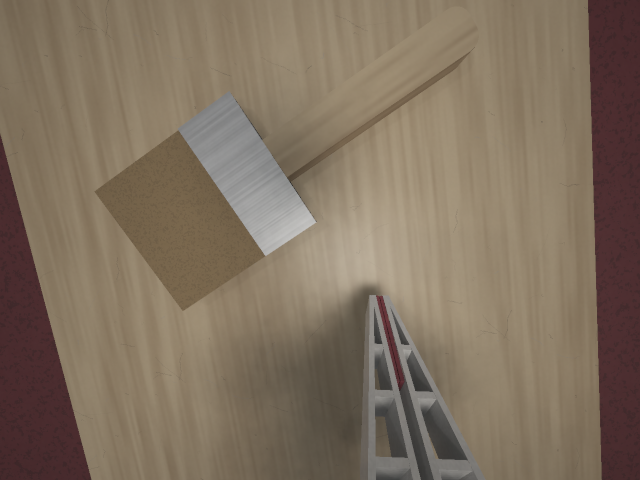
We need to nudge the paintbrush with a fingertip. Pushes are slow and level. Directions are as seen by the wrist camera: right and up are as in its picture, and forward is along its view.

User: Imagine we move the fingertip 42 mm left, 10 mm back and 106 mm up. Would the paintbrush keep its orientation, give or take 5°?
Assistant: No

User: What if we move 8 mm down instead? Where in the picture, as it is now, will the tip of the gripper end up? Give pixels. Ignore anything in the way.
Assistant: [376, 322]

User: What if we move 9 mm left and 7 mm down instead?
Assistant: [357, 320]
